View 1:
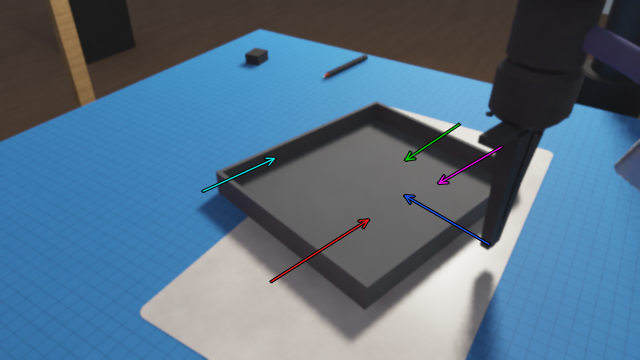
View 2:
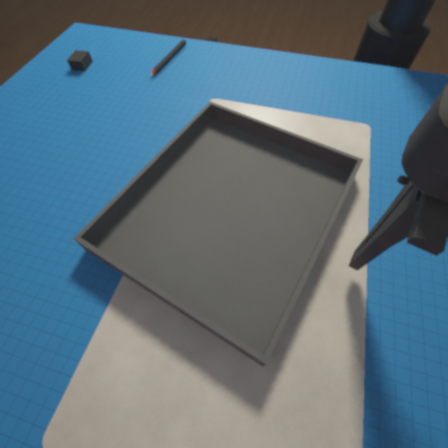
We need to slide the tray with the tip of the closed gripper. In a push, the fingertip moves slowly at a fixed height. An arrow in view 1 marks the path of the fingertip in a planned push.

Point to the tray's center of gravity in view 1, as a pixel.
(371, 185)

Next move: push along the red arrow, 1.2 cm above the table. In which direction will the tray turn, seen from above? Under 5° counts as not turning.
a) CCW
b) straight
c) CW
a
